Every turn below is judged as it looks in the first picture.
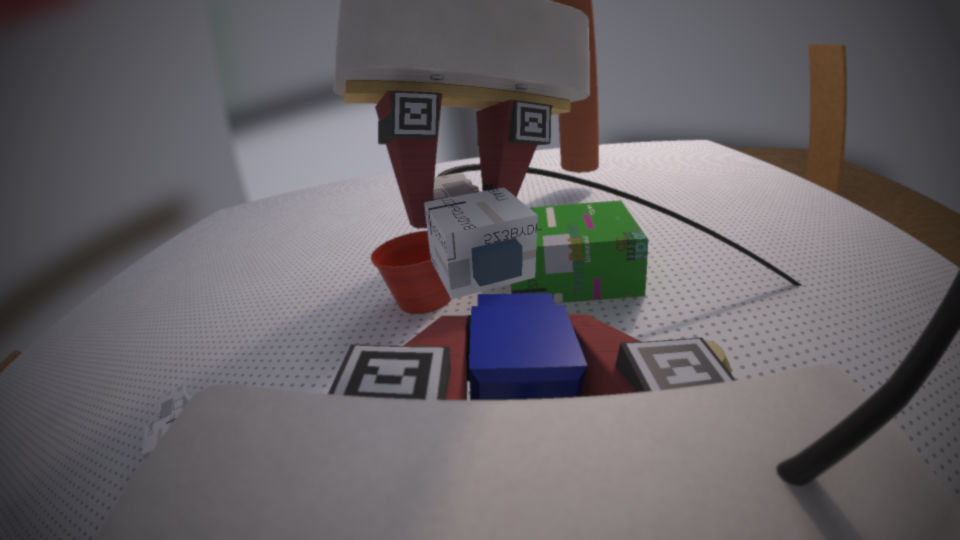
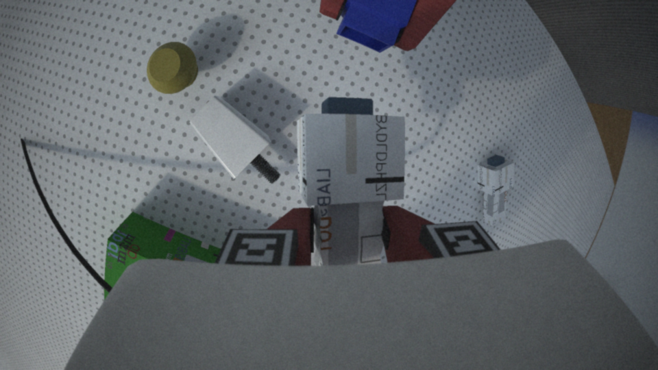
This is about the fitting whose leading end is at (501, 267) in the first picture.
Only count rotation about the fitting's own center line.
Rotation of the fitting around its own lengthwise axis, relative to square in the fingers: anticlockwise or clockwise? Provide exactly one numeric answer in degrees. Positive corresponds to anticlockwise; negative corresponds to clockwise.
10.4
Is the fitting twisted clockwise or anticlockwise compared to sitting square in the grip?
anticlockwise
